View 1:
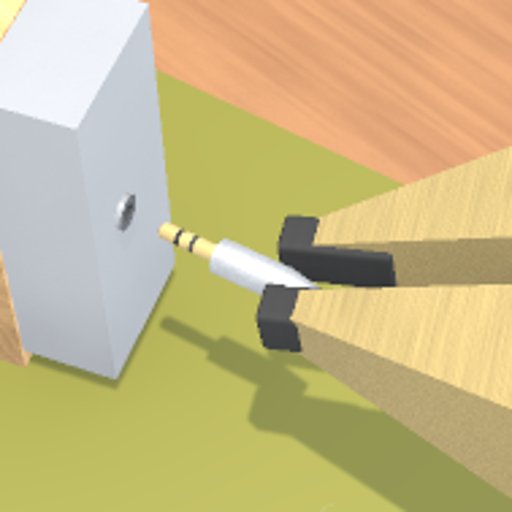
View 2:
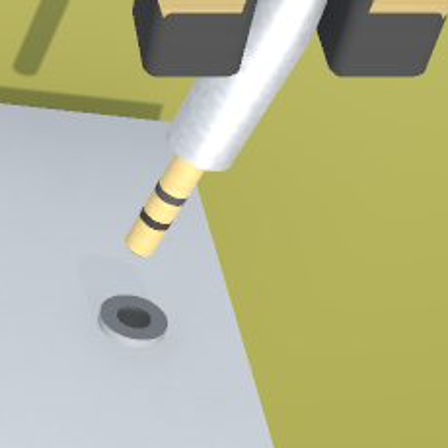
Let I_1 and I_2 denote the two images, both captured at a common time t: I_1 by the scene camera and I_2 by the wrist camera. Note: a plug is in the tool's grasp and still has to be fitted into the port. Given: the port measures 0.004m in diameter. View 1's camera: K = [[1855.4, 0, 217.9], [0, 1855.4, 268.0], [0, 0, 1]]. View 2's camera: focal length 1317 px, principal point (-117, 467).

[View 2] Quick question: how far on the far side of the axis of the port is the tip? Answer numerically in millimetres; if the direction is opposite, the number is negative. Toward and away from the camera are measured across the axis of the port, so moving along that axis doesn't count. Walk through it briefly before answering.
View 2: tip at (137, 248), port at (133, 317)
View 1: tip at (161, 229), port at (128, 212)
Let g be the gap along the axis, d the offset away from view 2's camera, and s the offset to the right in view 2
s ≈ -2.1 mm
In view 2 it looks 7.2 mm out along the axis: 0.8 g + 0.6 d + 0.01 s = 7.2
In view 1 it looks 1.3 mm across the axis (down is positive): 0.8 d + 0.59 s = 1.3
Solving: g = 6.6 mm, d = 3.2 mm
=> +3.2

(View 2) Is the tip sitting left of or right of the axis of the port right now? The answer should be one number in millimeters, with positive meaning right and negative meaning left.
-2.1

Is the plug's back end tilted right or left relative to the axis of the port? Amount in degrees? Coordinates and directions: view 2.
right, 11 deg

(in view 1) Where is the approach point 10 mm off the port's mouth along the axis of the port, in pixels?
(173, 226)

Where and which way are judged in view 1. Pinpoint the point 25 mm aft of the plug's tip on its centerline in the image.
(266, 277)

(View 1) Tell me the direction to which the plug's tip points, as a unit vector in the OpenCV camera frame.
[-0.84, -0.39, 0.39]

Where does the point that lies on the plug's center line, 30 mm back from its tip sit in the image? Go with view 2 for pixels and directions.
(281, 12)

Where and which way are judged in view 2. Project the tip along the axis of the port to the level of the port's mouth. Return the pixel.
(121, 295)

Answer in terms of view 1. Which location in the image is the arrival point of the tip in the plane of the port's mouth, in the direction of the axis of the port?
(131, 220)
